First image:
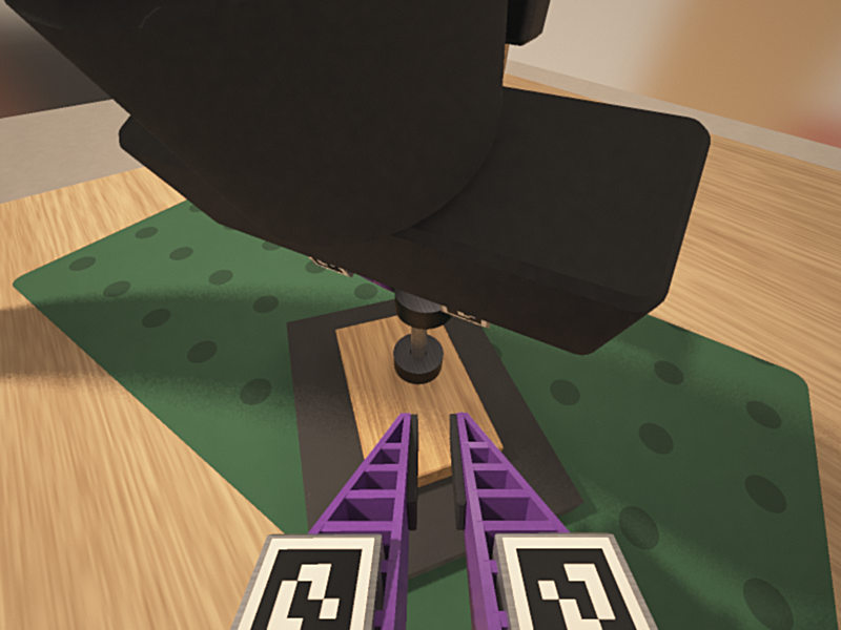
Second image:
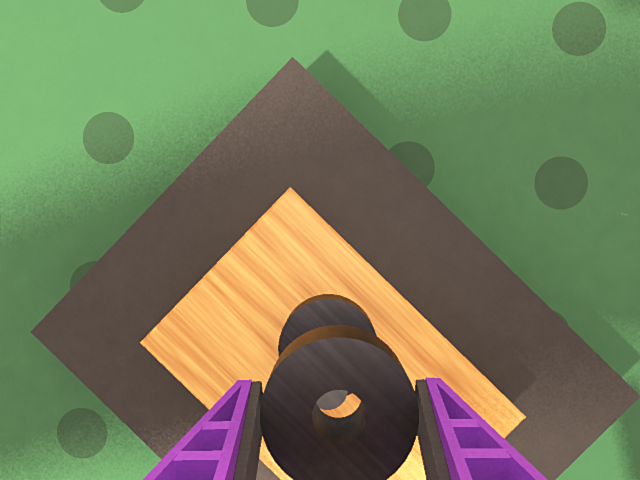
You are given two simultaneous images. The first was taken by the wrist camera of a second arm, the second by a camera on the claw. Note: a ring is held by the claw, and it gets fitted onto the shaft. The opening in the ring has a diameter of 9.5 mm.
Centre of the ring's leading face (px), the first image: (424, 307)
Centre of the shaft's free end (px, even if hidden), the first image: (419, 311)
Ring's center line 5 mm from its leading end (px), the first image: (424, 299)
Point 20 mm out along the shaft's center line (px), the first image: (420, 280)
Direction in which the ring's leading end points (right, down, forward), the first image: [-0.03, 0.67, 0.74]
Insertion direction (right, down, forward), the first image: [-0.03, 0.67, 0.75]
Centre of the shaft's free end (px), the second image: (327, 389)
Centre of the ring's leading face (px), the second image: (338, 394)
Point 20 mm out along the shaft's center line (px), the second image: (326, 429)
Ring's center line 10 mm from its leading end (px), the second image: (339, 413)
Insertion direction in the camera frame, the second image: [0.02, -0.03, 1.00]
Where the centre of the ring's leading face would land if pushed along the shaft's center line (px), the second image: (337, 388)
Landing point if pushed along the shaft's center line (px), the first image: (424, 312)
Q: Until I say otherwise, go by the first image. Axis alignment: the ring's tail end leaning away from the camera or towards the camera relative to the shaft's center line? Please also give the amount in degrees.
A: 0.0°
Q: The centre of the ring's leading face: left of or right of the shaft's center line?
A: Right
